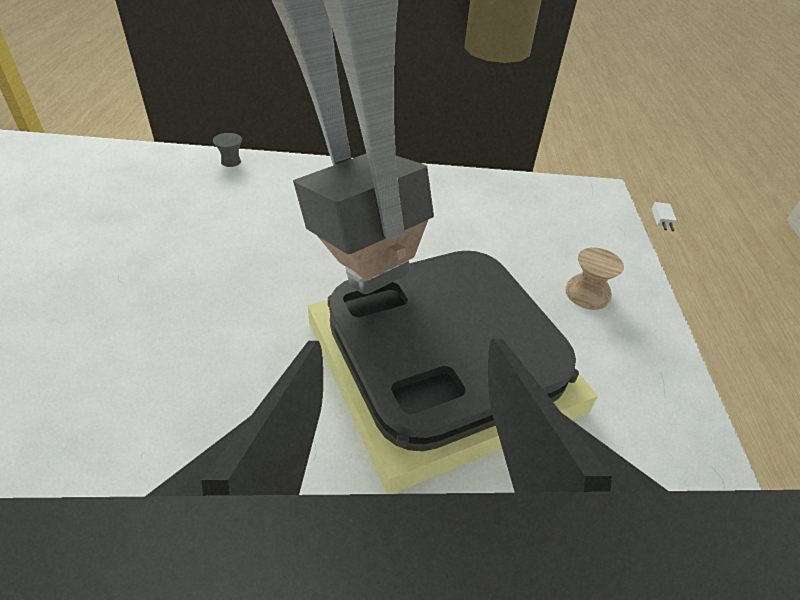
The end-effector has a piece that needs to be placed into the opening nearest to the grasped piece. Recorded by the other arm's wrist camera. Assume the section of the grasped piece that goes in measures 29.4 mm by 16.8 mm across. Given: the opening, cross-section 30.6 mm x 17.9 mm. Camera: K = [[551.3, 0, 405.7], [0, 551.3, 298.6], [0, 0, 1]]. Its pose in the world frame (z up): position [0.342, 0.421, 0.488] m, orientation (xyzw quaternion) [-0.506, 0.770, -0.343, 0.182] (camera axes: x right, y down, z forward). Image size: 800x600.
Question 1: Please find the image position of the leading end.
(380, 278)
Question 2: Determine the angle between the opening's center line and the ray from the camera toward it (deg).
45°
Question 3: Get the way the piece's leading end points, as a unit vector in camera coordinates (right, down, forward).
[0.15, 0.84, 0.53]
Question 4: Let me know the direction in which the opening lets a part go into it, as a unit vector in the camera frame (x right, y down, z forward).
[-0.07, 0.71, 0.70]
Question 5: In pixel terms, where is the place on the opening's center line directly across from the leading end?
(376, 285)
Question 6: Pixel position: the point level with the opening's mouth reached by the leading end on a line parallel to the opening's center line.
(379, 292)
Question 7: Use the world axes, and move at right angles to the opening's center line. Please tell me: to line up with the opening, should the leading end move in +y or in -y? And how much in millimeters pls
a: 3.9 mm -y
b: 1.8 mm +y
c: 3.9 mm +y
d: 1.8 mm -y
c
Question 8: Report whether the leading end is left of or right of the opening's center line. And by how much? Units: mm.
right, 1.9 mm
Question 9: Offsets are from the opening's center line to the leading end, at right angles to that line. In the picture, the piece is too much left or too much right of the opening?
Too much right
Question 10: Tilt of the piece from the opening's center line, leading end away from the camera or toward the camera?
toward
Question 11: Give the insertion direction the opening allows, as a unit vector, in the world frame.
[0.00, 0.00, -1.00]
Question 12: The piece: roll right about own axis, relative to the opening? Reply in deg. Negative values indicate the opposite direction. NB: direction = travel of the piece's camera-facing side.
11
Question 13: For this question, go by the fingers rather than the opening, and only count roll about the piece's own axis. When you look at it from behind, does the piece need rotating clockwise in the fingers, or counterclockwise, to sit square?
clockwise
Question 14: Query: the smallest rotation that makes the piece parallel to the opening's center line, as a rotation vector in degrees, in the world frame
[6, -16, 0]
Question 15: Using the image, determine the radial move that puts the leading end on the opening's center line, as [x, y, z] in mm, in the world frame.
[-4.0, 3.9, 0.0]
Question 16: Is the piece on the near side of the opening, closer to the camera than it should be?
No
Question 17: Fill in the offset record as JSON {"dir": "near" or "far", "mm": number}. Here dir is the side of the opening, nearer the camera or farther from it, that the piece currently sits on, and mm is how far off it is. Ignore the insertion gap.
{"dir": "far", "mm": 5.2}
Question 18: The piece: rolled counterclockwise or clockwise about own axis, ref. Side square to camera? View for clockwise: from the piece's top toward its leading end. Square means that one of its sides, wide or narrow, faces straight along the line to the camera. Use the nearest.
counterclockwise
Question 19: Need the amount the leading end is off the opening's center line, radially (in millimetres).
5.6 mm
